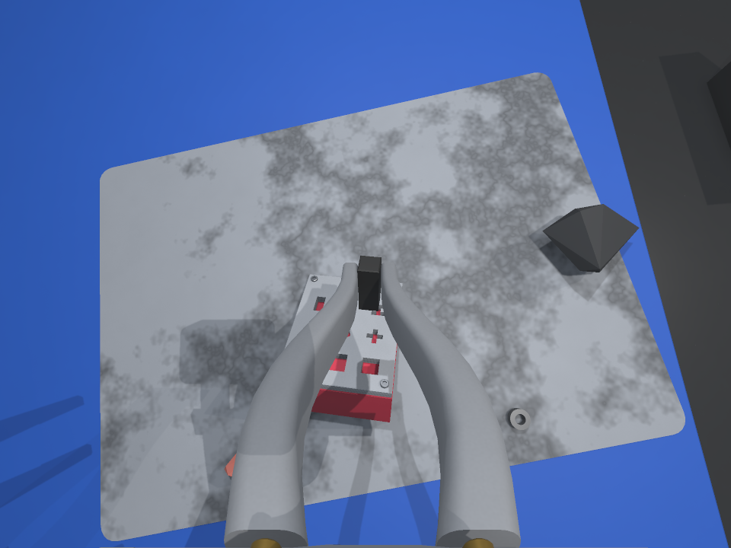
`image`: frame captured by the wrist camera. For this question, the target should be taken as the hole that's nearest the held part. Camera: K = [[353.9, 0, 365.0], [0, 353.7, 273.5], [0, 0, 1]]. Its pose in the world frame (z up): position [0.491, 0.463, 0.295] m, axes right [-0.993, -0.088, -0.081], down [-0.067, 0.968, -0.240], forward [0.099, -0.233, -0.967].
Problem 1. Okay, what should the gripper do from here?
It's lined up and straight, so guide it straight in.
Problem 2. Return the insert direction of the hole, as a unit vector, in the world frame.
[0.01, 0.49, -0.87]
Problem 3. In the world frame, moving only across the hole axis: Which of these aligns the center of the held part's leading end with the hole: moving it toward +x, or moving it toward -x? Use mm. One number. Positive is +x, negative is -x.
0
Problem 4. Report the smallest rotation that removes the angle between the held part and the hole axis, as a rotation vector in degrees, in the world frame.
[0, 0, 0]
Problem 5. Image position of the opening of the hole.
(370, 366)
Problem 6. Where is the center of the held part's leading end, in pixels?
(369, 303)
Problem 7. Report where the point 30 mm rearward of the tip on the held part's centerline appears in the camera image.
(369, 264)
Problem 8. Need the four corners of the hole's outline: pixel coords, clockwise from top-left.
(363, 357), (379, 359), (377, 375), (360, 372)
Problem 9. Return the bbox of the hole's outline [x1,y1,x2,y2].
[360, 357, 379, 375]
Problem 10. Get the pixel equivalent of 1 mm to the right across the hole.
1.5
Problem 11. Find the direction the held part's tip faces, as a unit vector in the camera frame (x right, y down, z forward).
[0.01, 0.68, 0.73]
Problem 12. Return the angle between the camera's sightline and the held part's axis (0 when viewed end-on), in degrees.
38.2 degrees
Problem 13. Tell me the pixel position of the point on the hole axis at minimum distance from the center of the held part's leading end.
(369, 303)
